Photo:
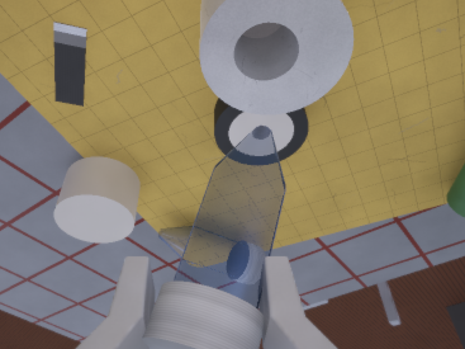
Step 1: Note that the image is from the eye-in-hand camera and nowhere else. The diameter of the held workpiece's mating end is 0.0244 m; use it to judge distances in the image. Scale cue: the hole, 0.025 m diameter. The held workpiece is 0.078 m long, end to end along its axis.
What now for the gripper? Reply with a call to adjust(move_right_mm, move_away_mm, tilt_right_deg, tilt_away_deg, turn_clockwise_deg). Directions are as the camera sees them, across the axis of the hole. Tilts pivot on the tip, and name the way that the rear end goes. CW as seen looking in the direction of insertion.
adjust(5.7, -12.0, 19, -6, 0)

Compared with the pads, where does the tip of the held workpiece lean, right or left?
right
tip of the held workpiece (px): (263, 131)
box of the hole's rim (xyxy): [233, 22, 299, 80]
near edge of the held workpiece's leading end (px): (262, 125)
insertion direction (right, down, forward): [0.00, -0.71, 0.71]
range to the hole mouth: 16.7 cm
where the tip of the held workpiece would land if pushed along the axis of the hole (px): (256, 81)
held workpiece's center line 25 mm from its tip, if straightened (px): (271, 183)
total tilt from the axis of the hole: 20 degrees
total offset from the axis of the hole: 13.3 mm
